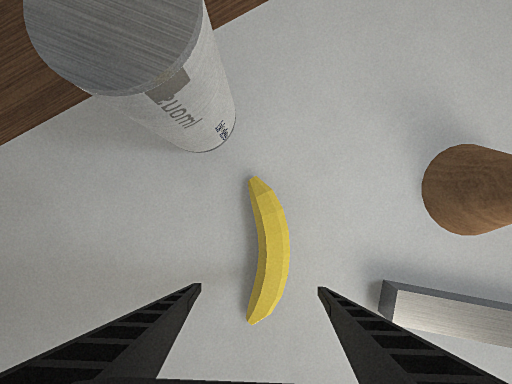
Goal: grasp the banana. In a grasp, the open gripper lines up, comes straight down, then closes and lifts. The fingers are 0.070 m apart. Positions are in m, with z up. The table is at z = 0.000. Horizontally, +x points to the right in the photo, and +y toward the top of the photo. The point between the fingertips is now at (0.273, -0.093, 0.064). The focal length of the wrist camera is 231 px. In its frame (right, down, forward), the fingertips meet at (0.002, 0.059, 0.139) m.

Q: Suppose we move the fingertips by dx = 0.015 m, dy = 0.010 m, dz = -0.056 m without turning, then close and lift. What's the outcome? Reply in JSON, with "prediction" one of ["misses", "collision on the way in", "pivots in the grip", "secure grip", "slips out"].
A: {"prediction": "secure grip"}
